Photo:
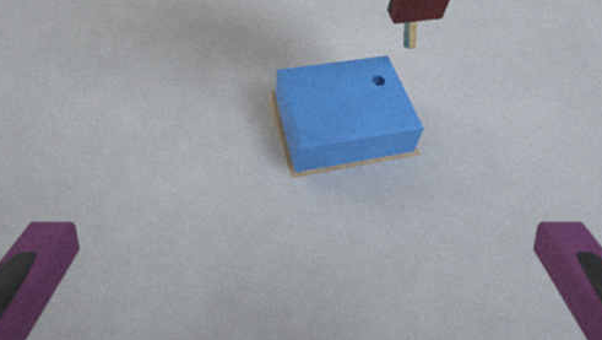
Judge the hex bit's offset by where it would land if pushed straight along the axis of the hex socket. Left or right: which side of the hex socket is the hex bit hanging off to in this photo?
right
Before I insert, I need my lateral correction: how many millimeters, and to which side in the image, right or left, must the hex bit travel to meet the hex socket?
9 mm, left
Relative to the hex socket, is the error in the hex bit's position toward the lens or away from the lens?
Away from the lens
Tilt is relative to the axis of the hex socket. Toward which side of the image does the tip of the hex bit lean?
Right
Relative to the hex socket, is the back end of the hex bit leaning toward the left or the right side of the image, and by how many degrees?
Toward the left side, 12 degrees
